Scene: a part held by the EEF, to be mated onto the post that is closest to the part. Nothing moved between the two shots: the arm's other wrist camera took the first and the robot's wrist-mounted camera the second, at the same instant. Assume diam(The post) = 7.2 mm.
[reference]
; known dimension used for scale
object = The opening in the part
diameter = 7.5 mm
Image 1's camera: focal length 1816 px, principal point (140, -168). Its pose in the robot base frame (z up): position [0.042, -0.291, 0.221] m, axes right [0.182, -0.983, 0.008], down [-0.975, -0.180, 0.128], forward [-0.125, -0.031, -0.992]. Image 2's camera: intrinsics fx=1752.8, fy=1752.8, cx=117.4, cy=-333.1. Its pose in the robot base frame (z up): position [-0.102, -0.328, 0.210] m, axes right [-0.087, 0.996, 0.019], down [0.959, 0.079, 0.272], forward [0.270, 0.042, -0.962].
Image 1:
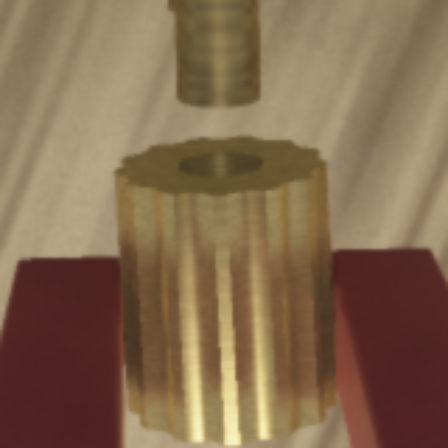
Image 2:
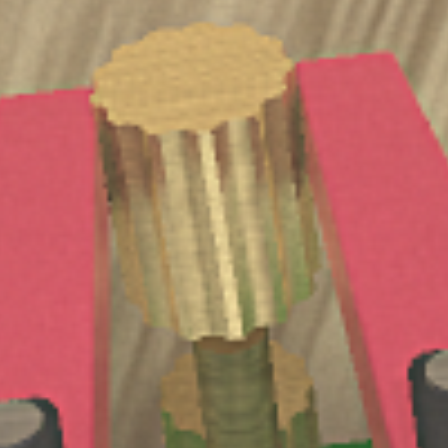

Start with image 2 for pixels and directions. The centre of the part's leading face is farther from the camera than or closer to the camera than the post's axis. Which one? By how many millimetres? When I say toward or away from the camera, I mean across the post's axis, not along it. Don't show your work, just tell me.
0.0 mm

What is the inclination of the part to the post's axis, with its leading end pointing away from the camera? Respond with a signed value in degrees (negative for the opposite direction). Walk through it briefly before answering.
If it were straight, the part would be seen about 55° from end-on
It's seen about 53° from end-on
Its rear end leans 55 - 53 = 2° closer to the camera, so its leading end points farther from the camera
So: 2
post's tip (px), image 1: (218, 96)
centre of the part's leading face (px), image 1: (220, 164)
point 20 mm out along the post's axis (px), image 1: (223, 319)
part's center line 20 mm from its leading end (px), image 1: (232, 387)
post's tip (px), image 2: (229, 328)
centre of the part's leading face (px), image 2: (222, 273)
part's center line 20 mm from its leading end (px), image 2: (192, 86)
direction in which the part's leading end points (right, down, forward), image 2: [0.15, 0.94, 0.31]
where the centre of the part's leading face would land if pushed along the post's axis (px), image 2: (229, 328)
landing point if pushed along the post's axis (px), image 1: (218, 96)
